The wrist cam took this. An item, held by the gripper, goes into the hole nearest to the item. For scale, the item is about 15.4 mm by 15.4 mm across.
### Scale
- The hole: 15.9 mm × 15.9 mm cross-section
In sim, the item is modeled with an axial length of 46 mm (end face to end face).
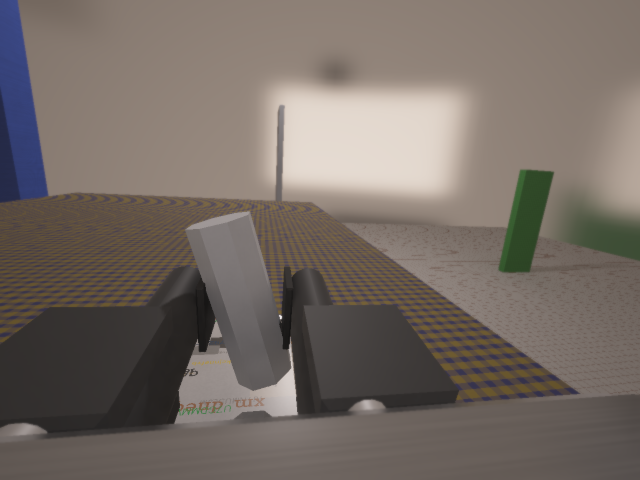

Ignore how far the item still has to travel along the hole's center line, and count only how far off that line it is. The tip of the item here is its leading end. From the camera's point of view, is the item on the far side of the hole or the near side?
The far side

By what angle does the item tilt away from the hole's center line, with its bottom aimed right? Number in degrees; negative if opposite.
16

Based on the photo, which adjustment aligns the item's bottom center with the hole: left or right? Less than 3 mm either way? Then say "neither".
Left

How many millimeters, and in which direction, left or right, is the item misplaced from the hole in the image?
4 mm, right

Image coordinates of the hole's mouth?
(251,434)

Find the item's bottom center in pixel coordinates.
(265,368)

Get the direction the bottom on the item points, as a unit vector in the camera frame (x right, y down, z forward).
[0.21, 0.94, 0.26]

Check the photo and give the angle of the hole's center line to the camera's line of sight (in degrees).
43

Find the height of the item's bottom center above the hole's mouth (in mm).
16

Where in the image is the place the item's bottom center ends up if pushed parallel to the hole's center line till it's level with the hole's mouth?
(264,412)

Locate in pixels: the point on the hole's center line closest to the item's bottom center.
(251,387)

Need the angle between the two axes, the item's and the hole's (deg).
16
